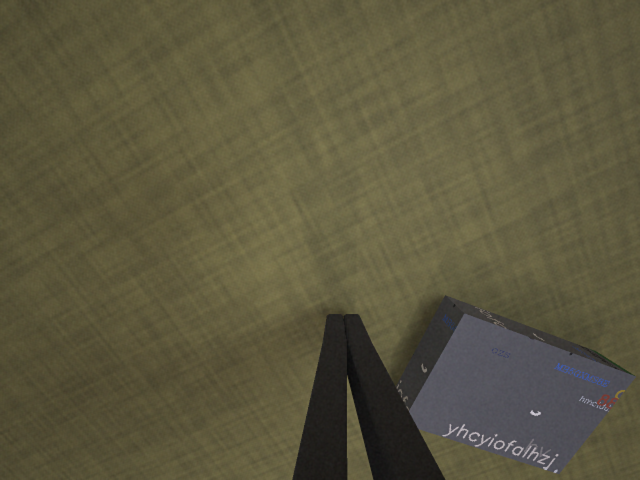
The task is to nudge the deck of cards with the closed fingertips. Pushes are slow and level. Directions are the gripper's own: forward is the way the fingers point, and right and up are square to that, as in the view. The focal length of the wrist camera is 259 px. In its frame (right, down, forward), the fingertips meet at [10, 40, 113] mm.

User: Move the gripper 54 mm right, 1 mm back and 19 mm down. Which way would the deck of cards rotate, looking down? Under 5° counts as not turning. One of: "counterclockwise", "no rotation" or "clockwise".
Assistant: no rotation

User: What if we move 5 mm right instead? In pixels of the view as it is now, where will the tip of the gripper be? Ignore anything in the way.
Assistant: [353, 330]

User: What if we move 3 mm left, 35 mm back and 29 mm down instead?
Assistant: [340, 466]

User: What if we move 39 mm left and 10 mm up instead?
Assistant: [253, 308]
